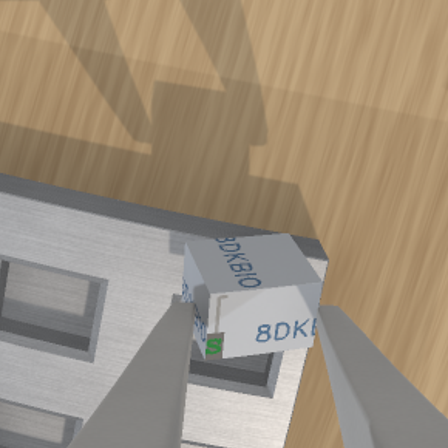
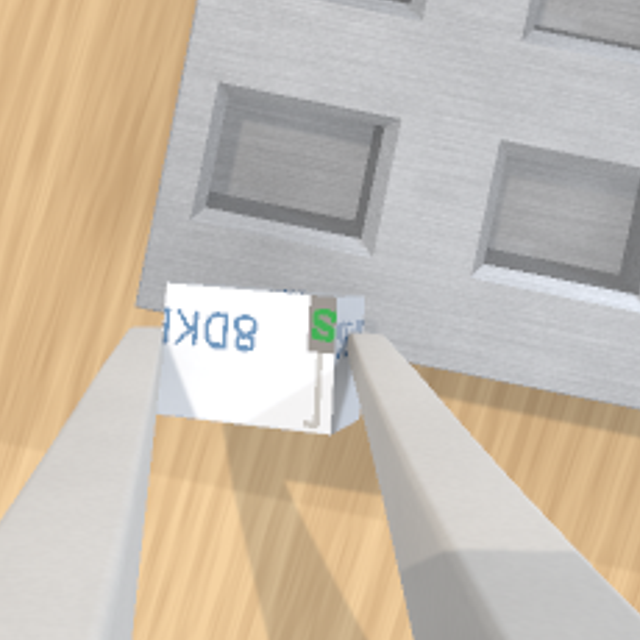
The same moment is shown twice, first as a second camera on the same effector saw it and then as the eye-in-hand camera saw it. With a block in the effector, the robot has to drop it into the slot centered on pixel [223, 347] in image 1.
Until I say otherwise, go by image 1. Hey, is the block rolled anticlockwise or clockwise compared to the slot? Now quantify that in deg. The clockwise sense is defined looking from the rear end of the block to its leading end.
10° anticlockwise

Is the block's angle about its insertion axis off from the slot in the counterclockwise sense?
Yes.

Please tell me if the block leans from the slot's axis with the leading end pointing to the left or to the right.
Left

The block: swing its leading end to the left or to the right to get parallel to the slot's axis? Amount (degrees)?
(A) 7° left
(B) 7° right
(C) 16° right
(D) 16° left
C

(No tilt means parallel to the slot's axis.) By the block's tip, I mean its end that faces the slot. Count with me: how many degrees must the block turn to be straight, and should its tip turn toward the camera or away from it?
19 degrees, away from the camera.

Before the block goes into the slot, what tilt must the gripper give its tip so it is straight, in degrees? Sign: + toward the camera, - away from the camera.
-19°

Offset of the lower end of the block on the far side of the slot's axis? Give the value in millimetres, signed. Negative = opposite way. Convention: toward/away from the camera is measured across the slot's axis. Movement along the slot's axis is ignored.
-22.9

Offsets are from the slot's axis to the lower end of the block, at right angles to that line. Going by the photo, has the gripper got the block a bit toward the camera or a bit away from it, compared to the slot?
A bit toward the camera, 22.9 mm.

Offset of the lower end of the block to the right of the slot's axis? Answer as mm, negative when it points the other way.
2.8

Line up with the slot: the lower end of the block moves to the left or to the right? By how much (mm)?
2.8 mm left
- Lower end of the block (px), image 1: [234, 269]
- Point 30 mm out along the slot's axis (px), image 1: [223, 394]
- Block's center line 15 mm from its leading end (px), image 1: [255, 306]
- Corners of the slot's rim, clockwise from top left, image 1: [179, 302], [282, 322], [266, 390], [165, 371]
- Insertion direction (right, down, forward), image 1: [-0.01, 0.04, 1.00]
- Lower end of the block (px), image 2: [282, 349]
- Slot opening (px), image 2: [295, 170]
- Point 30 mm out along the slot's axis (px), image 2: [307, 227]
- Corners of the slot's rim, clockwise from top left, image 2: [228, 97], [386, 129], [362, 243], [205, 210]
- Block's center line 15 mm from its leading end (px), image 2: [256, 354]
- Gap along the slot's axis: 12.8 mm
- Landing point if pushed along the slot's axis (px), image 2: [279, 316]
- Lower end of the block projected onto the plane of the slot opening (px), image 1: [234, 256]

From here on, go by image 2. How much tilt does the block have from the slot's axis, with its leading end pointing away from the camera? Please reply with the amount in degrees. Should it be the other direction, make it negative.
21
